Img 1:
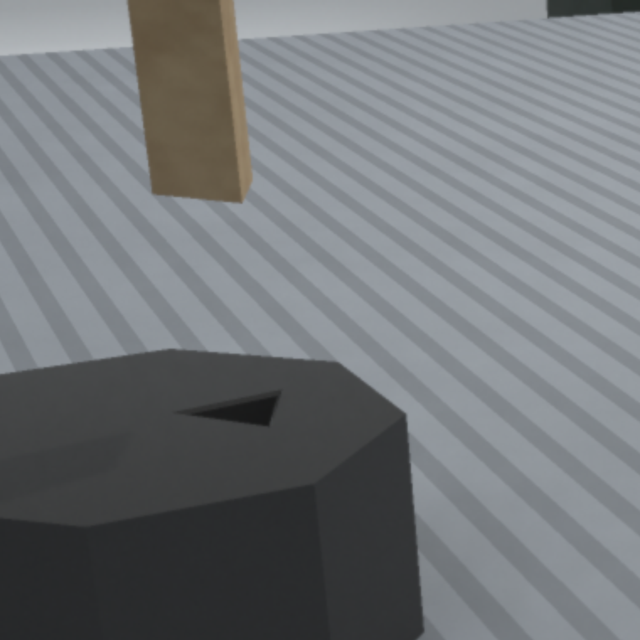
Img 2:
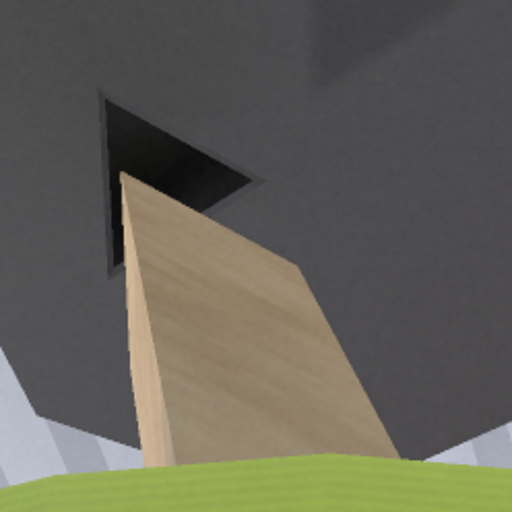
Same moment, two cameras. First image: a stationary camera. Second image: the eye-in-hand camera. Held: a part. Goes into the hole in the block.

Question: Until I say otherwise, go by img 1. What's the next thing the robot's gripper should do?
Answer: It's lined up and straight, so guide it straight in.

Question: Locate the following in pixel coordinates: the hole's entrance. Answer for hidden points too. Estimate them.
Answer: (241, 409)

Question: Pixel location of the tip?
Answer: (216, 192)

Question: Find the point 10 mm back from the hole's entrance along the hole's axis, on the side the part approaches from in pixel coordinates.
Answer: (236, 360)

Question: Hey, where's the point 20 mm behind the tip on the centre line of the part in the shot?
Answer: (203, 84)

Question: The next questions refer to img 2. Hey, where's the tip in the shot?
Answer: (183, 270)

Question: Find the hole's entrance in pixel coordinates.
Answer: (158, 184)

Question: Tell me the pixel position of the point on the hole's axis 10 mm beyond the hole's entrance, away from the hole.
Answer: (163, 201)

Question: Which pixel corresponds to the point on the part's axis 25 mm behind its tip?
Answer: (203, 339)

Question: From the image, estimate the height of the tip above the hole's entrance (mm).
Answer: 42.8

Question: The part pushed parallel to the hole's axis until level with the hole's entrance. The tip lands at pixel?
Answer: (158, 184)

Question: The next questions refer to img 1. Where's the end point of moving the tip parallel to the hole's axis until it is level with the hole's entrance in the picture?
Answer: (241, 409)
